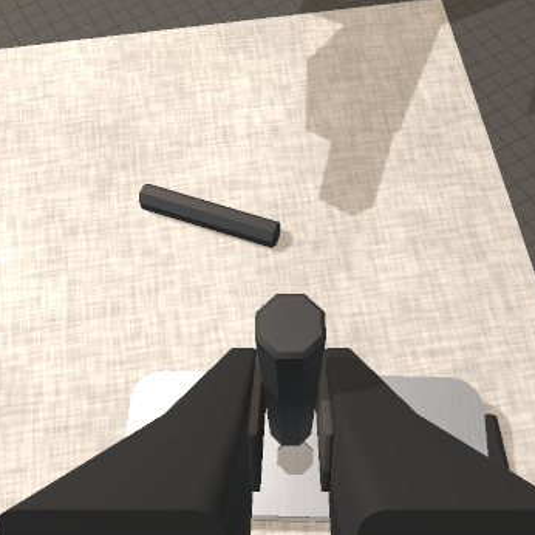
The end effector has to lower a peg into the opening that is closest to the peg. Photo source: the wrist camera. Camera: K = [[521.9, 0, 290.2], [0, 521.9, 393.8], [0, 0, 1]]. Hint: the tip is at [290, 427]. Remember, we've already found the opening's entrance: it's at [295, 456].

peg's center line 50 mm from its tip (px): [290, 358]
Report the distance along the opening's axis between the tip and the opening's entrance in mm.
Can't tell exactly from nearly end-on: probably 40 to 60 mm. A side view would settle it.
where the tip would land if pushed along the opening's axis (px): [290, 457]
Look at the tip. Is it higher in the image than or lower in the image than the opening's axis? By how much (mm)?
lower, 0.3 mm
